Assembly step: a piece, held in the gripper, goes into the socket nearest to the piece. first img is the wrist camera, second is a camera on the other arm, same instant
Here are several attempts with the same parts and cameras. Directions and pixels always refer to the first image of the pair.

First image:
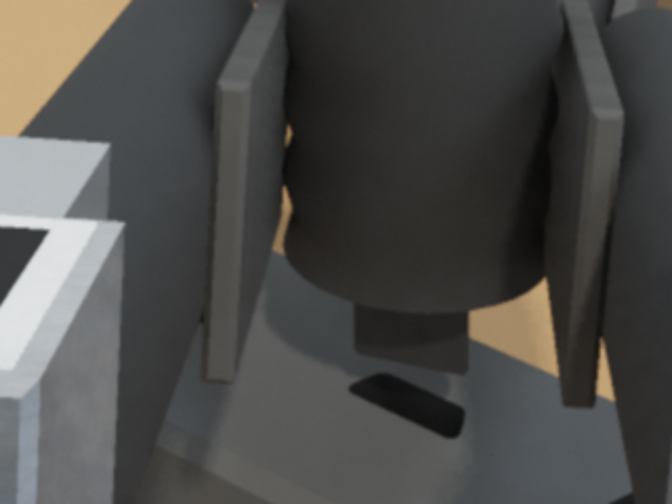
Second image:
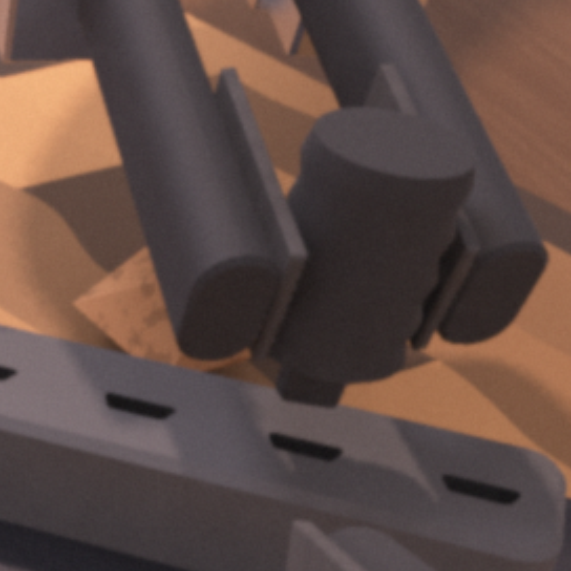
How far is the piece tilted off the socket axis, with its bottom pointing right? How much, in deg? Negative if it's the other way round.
2
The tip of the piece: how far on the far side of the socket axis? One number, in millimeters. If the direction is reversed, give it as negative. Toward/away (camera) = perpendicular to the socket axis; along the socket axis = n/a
-2.3
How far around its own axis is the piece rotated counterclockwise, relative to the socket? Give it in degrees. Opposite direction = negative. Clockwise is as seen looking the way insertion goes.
14
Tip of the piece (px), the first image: (415, 355)

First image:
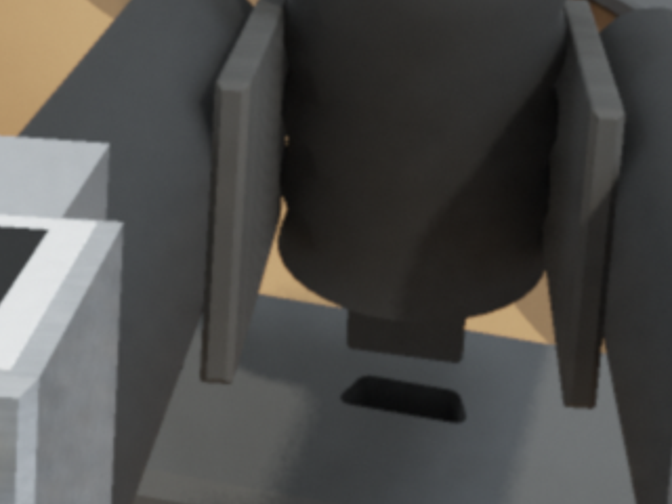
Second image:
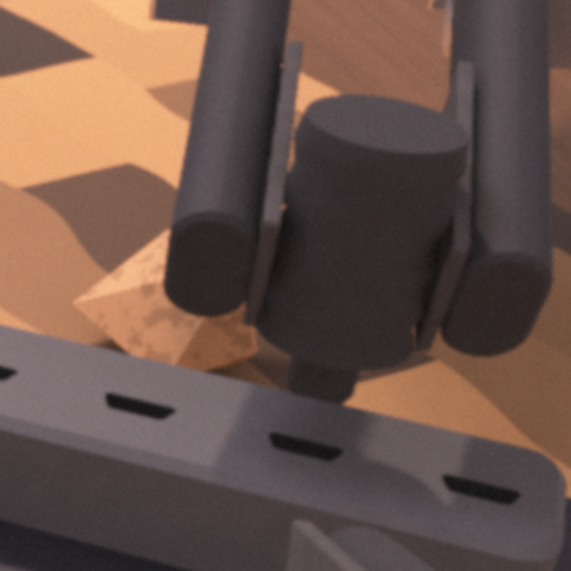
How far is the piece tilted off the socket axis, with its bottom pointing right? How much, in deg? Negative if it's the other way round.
1
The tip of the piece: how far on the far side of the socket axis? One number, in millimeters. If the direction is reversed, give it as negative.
-2.3
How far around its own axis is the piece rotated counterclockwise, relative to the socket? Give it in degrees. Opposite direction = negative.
2
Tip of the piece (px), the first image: (406, 345)
